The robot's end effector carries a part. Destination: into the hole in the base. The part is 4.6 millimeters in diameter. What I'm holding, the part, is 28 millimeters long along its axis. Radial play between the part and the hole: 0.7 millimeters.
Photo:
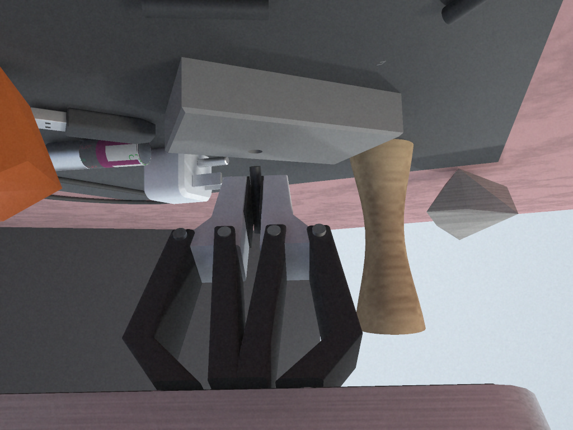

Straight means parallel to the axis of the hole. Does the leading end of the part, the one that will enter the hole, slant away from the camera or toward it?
toward

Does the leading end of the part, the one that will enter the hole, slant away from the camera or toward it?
toward

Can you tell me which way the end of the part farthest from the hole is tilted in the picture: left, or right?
Right
